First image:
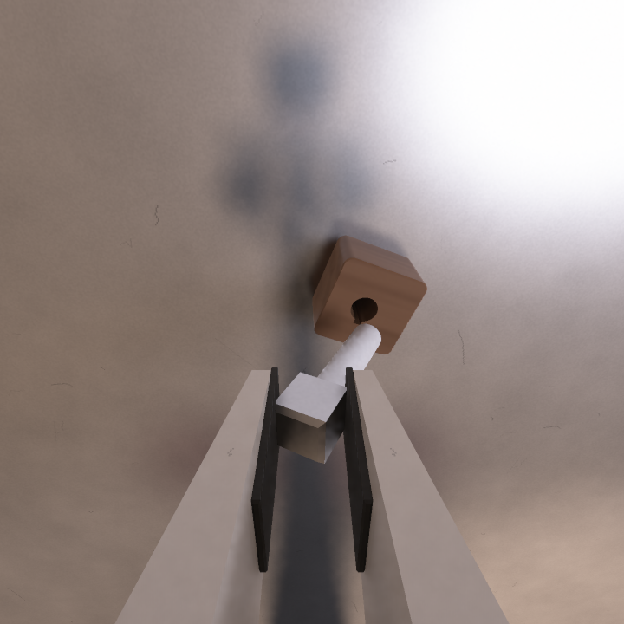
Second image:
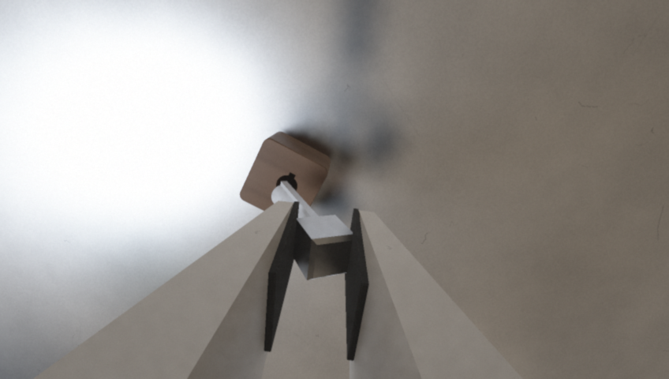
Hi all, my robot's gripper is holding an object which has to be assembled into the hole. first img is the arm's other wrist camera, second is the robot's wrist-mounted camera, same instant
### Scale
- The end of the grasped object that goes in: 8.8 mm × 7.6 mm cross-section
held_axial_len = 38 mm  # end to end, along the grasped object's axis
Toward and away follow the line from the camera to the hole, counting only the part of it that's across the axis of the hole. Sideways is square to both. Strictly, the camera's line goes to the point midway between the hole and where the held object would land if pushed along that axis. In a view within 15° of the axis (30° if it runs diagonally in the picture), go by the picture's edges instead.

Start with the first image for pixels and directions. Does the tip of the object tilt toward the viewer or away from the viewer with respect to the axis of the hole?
Away

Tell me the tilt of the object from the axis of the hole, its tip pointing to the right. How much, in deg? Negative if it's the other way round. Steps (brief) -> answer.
Tip at [367, 336]
30 mm back along its center line: [316, 408]
If it were straight, that would be at [391, 422]
The difference has a component of 67.8 px to the left
At about 5.05 px/mm, that's 67.8 / 5.05 = 13.4 mm
Its tail end leans asin(13.4 / 30) = 27° that way, so its tip points to the right
Answer: 27

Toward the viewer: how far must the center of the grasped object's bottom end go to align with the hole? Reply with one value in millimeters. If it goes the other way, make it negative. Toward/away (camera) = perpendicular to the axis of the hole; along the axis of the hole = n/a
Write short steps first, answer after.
The first image: tip at [367, 336], hole at [364, 309]
The second image: tip at [282, 195], hole at [286, 185]
Let g be the gap along the axis, d the offset away from the first image's camera, and s the offset to the right in the first image
s ≈ -1.2 mm
In the first image it looks 7.0 mm out along the axis: 0.52 g + 0.86 d + 0.01 s = 7.0
In the second image it looks 3.5 mm out along the axis: 0.35 g - 0.68 d + 0.64 s = 3.5
Solving: g = 12.9 mm, d = 0.4 mm
Answer: 0.4

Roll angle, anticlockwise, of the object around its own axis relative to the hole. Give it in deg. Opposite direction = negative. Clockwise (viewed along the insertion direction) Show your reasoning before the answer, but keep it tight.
Across its tip, its midline runs from [353, 333] to [381, 340]
Matched to the hole, that would run from [355, 329] to [379, 344]
So it's rolled about 21° anticlockwise
Answer: 21
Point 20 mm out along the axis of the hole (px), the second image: [274, 205]
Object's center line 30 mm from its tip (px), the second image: [318, 240]
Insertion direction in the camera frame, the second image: [0.04, -0.31, 0.95]
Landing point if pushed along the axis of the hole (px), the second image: [289, 183]
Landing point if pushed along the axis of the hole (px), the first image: [360, 312]

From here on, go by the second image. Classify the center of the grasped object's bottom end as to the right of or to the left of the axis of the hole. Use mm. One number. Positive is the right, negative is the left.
0.6

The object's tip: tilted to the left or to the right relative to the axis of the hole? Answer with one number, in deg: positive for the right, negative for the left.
-26

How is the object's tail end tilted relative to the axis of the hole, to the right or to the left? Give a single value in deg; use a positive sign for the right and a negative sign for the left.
26
